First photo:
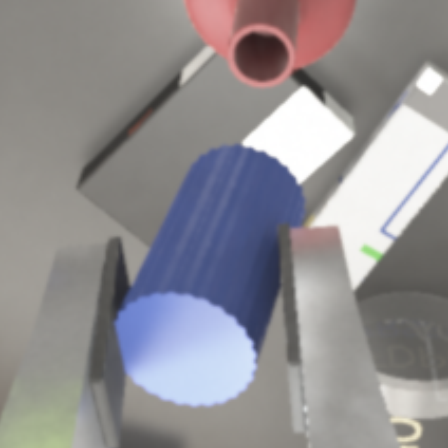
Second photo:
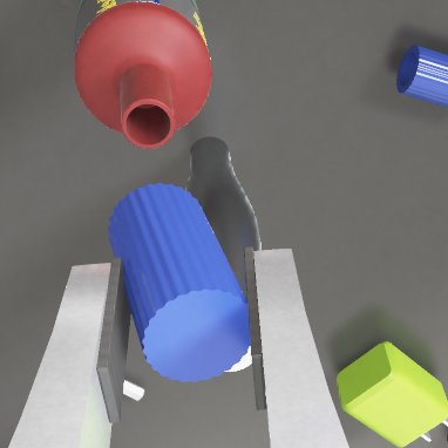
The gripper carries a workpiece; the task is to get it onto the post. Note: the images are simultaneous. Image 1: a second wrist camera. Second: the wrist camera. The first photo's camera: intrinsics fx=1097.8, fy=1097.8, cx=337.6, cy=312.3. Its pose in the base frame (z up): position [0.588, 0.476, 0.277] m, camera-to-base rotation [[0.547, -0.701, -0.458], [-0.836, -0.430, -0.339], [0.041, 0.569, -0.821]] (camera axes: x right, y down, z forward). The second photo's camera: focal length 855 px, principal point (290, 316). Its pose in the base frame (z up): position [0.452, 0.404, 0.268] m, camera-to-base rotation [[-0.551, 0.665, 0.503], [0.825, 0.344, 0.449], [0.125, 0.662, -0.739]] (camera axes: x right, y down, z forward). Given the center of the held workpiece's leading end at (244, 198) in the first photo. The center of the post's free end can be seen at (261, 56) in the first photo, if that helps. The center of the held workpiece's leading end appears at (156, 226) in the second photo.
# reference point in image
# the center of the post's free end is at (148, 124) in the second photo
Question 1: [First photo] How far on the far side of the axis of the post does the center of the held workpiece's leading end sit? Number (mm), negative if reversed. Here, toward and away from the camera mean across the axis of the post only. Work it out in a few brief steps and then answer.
The first photo: leading end at (244, 198), post at (261, 56)
The second photo: leading end at (156, 226), post at (148, 124)
Let g be the gap along the axis, d the offset away from the first photo's camera, and s the offset to the right in the first photo
s ≈ 0.3 mm
In the first photo it looks 18.1 mm out along the axis: 0.43 g + 0.9 d = 18.1
In the second photo it looks 16.5 mm out along the axis: 0.42 g - 0.9 d - 0.13 s = 16.5
Solving: g = 40.8 mm, d = 0.6 mm
Final answer: 0.6
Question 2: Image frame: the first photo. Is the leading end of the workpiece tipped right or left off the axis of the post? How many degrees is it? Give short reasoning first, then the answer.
Leading end at (244, 198)
30 mm back along its center line: (184, 347)
If it were straight, that would be at (225, 347)
The difference has a component of 40.4 px left
At about 9.24 px/mm, that's 40.4 / 9.24 = 4.4 mm
Its rear end leans asin(4.4 / 30) = 8° that way, so its leading end points right
Final answer: right, 8 degrees
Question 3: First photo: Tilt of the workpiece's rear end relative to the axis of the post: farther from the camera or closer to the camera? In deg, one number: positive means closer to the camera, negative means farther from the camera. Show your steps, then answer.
Leading end at (244, 198)
30 mm back along its center line: (184, 347)
If it were straight, that would be at (225, 347)
The difference has a component of 6.7 px farther from the camera
At about 6.95 px/mm, that's 6.7 / 6.95 = 1.0 mm
Its rear end leans asin(1.0 / 30) = 2° that way, so its leading end points closer to the camera
Final answer: -2
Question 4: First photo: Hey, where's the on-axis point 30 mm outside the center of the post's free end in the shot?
(248, 153)
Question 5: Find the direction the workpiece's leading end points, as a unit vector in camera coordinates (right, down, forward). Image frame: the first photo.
[0.15, -0.62, 0.77]
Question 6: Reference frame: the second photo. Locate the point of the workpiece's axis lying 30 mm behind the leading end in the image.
(199, 334)
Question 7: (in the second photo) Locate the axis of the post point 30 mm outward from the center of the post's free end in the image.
(155, 198)
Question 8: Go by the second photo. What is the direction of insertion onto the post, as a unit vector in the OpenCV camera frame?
[-0.17, -0.61, 0.78]
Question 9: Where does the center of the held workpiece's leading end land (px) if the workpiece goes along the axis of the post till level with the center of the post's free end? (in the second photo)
(147, 121)
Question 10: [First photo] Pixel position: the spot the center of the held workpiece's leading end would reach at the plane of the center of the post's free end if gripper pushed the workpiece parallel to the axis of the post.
(262, 60)
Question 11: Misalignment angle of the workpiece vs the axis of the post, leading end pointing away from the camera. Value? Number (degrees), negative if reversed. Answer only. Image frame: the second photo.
1
